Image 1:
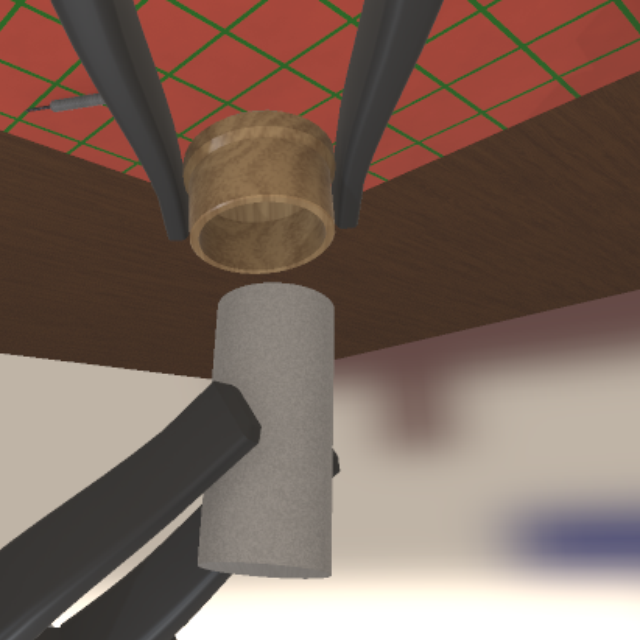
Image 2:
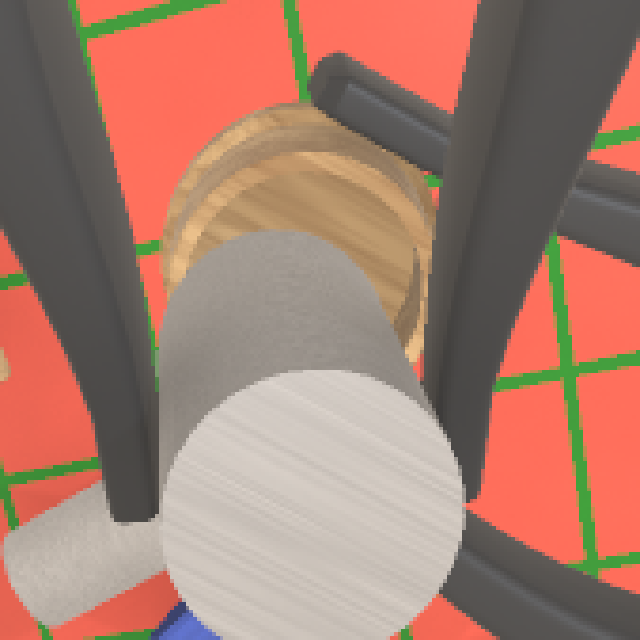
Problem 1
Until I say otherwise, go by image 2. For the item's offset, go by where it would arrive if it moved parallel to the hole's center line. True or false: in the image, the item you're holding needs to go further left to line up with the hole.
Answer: False

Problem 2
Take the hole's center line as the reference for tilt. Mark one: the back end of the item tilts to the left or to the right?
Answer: right

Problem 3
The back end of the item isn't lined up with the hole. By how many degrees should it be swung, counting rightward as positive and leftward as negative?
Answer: -3°

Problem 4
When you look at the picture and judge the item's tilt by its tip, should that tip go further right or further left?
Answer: The tip should go further right.

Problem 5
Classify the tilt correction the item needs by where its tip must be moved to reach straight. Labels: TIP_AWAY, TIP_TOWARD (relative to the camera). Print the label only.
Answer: TIP_TOWARD

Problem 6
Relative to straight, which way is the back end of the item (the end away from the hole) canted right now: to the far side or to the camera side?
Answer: Camera side

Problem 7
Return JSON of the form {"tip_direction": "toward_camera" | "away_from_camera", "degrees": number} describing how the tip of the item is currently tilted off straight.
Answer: {"tip_direction": "away_from_camera", "degrees": 4}
